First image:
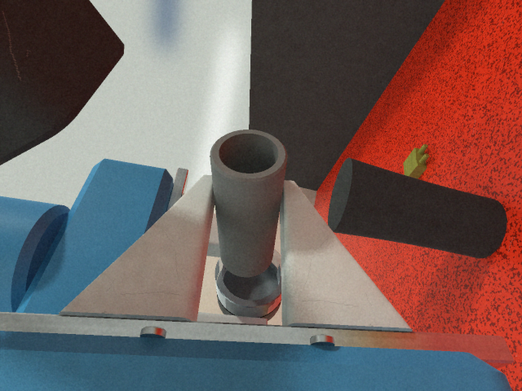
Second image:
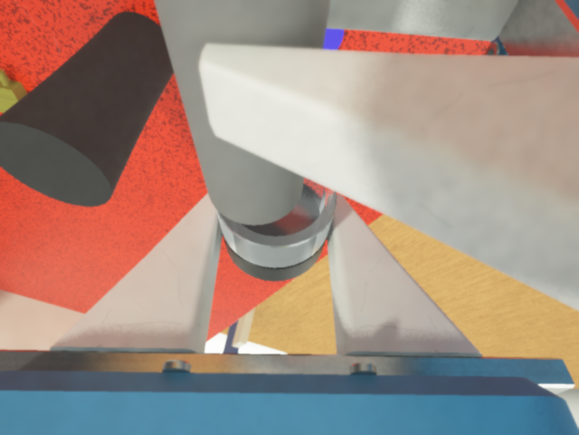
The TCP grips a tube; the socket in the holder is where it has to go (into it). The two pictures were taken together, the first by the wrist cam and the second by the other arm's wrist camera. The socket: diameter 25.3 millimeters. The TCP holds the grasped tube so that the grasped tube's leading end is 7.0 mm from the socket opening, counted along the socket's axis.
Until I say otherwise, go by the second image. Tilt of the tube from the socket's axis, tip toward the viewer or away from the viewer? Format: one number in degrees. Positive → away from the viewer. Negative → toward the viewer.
+1.1

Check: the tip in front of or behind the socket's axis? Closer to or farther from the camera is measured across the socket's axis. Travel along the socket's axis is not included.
In front

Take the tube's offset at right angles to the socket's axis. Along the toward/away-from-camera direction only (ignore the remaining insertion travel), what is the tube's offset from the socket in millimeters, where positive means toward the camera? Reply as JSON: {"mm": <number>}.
{"mm": 2}
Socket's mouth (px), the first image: (251, 271)
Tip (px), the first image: (246, 252)
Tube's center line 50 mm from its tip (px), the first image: (248, 167)
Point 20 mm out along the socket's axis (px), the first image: (253, 247)
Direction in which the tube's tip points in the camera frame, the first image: [-0.04, 0.65, 0.76]
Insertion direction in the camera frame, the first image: [-0.06, 0.65, 0.76]
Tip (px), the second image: (255, 183)
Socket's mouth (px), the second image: (276, 192)
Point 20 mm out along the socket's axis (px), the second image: (278, 136)
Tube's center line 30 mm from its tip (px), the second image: (248, 73)
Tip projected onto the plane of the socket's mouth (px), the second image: (256, 199)
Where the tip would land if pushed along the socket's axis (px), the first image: (246, 261)

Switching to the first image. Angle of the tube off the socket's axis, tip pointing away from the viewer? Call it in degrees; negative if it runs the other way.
0.0
